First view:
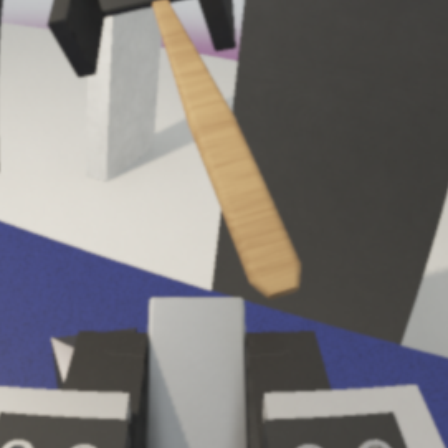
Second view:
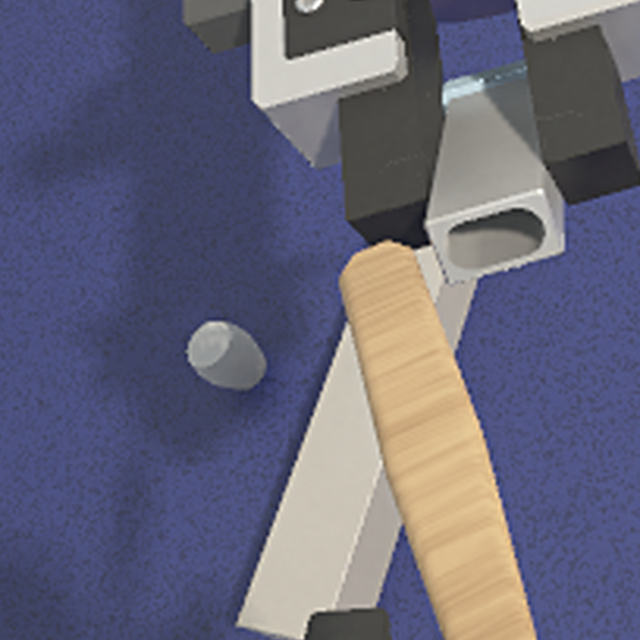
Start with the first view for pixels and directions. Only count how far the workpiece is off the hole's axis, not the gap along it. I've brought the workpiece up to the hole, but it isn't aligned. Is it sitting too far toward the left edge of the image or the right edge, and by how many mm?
The right edge, 15.4 mm
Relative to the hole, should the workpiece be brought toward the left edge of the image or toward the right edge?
It should be brought toward the left edge.
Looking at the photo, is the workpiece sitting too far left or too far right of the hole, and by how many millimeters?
Too far right, 15.4 mm
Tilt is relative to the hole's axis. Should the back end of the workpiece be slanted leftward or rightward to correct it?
It should be slanted rightward.
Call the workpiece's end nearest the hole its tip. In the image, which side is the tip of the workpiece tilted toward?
Right
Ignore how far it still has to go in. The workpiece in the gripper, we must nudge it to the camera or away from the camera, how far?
Away from the camera, 2.3 mm.
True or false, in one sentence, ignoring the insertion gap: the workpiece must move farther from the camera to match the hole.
True, it must move farther from the camera.
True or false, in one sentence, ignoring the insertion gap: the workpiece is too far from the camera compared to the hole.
False, it is not too far from the camera.
